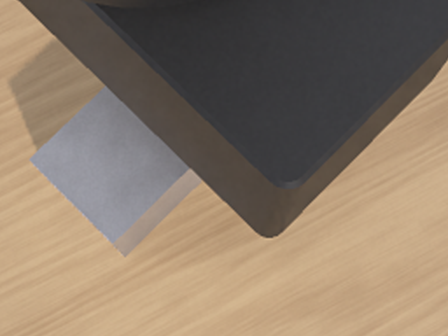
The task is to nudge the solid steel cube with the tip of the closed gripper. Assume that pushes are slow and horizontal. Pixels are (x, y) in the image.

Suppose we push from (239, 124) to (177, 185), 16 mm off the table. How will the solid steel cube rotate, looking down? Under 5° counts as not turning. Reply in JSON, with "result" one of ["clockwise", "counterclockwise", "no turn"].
{"result": "clockwise"}
